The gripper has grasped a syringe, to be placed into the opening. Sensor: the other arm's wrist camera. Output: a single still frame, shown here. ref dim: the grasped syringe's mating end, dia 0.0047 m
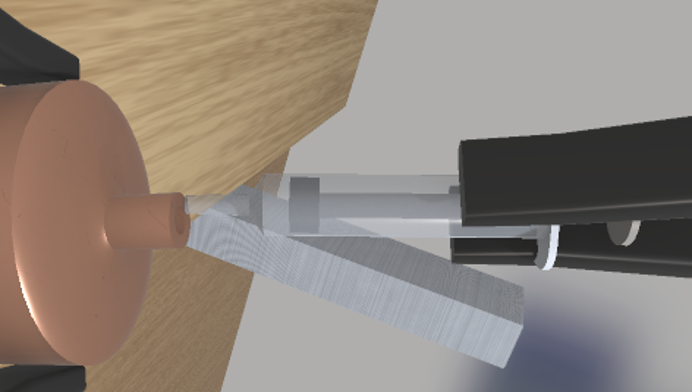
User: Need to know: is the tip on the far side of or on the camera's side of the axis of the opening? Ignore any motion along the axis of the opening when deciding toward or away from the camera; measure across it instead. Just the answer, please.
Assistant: far side
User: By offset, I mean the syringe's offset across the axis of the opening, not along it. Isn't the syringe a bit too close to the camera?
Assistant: No
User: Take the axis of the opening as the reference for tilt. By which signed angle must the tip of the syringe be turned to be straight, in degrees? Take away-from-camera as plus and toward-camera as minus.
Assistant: +12°
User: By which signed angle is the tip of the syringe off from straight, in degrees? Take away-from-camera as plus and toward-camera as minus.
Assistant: -12°
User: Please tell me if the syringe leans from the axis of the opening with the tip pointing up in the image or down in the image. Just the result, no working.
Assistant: up
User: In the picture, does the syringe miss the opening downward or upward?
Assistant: It misses upward in the picture.
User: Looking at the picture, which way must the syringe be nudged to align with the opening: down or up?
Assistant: Down
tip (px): [186, 204]
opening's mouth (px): [180, 220]
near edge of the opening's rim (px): [174, 220]
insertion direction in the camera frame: [-0.96, 0.02, 0.28]
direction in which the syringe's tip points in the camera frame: [-1.00, -0.01, 0.08]
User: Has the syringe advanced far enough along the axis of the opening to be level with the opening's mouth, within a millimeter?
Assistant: yes
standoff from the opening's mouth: 1 mm
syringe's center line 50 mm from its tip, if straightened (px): [428, 194]
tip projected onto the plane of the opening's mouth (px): [181, 204]
